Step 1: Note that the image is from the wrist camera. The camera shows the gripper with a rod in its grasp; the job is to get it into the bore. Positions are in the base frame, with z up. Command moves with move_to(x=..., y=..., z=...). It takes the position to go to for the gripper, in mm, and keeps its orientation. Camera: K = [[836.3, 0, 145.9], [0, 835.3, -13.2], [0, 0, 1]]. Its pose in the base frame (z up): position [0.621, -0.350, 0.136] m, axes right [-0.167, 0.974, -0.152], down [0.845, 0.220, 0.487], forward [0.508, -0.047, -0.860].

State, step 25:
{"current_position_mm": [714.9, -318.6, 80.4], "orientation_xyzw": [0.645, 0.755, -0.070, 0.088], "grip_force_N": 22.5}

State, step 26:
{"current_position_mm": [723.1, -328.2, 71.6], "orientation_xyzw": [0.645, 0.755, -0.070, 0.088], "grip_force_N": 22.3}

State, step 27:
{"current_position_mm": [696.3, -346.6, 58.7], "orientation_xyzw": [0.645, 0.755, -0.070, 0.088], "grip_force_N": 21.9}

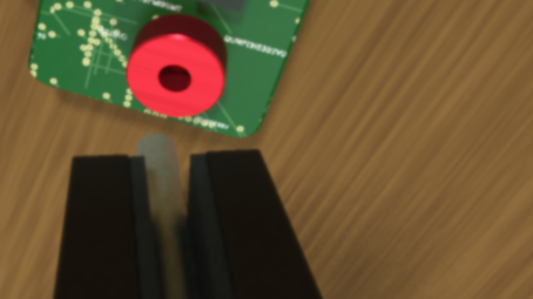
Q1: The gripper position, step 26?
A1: [723.1, -328.2, 71.6]
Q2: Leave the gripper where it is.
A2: move_to(x=696.3, y=-346.6, z=58.7)
